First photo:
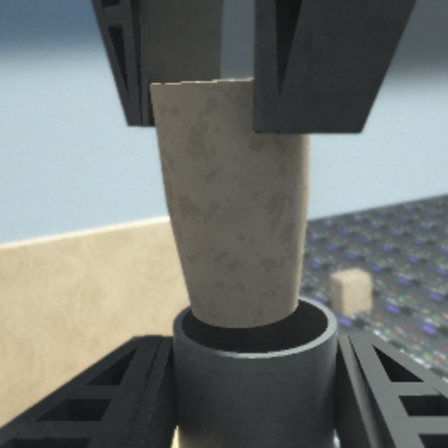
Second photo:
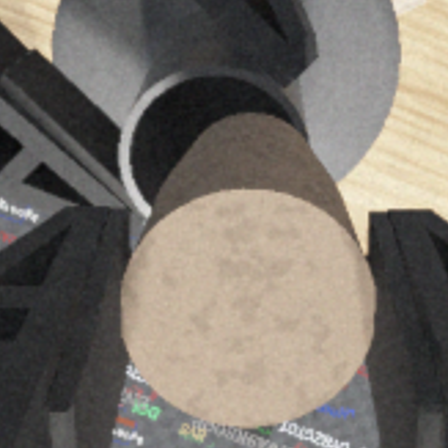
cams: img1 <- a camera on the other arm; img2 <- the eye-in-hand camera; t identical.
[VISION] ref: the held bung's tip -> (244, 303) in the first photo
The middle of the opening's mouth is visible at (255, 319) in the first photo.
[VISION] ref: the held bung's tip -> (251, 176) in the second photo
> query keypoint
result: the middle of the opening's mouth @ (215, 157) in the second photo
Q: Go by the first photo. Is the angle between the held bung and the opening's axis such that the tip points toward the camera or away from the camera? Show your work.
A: If it were straight, the held bung would be seen about 68° from end-on
It's seen about 66° from end-on
Its tail end leans 68 - 66 = 2° toward the camera, so its tip points away from the camera
Final answer: Away
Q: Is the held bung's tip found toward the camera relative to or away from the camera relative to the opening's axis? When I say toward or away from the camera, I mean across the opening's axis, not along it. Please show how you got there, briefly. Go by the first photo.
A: The first photo: tip at (244, 303), opening at (255, 319)
The second photo: tip at (251, 176), opening at (215, 157)
Let g be the gap along the axis, d the offset away from the first photo's camera, and s the offset to the right in the first photo
s ≈ -1.8 mm
In the first photo it looks 2.9 mm out along the axis: 0.92 g + 0.39 d = 2.9
In the second photo it looks 5.6 mm across the axis (right is positive): 0.8 d - 0.6 s = 5.6
Solving: g = 0.8 mm, d = 5.6 mm
Final answer: Away
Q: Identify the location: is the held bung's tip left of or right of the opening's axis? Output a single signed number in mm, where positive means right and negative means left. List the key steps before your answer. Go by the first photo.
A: Tip at (244, 303), opening at (255, 319)
Gap along the axis ≈ 0.8 mm
Pushed straight in, it lands at (244, 307)
Its miss has a component of 9.9 px left
Scale that way ≈ 5.56 px/mm
Offset = 9.9 / 5.56 = 1.8 mm
Final answer: -1.8
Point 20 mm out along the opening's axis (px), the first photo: (253, 208)
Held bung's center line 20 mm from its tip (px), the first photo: (238, 198)
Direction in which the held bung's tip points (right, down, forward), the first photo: [0.05, 0.97, 0.25]
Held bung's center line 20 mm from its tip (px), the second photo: (250, 231)
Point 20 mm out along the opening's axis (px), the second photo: (207, 217)
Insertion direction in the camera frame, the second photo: [-0.02, -0.24, 0.97]
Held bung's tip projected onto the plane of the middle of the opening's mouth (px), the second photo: (251, 174)
